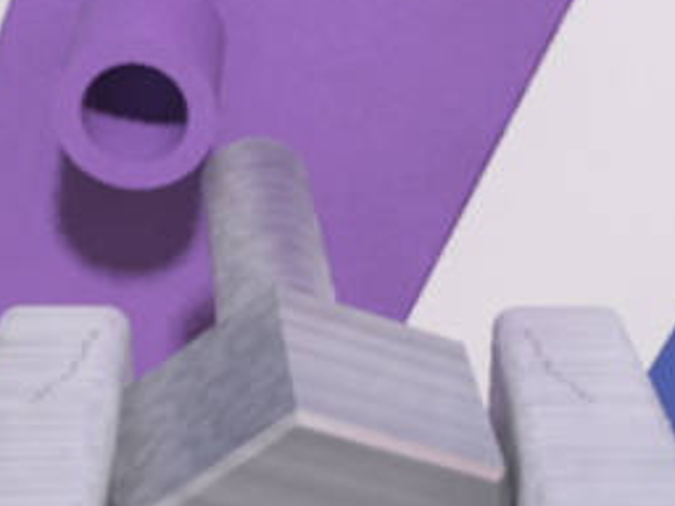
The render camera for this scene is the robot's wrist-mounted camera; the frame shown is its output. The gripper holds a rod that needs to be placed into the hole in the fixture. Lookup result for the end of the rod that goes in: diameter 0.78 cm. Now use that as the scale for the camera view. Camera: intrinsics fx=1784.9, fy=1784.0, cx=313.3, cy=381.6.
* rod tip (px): [254, 185]
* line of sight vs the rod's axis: 28°
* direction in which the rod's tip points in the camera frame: [-0.11, -0.56, 0.82]
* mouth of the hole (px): [134, 114]
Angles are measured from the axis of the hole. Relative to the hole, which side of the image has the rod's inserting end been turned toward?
Left
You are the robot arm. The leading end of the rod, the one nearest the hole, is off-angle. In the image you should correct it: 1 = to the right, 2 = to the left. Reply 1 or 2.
1
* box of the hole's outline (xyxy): [80, 62, 189, 163]
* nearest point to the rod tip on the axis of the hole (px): [123, 164]
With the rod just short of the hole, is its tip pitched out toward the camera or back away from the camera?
Out toward the camera
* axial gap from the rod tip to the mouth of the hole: 9.4 mm
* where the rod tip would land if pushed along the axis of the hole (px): [257, 133]
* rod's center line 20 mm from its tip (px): [280, 333]
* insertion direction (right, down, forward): [0.00, -0.52, 0.85]
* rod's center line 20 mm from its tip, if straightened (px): [246, 320]
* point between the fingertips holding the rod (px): [311, 417]
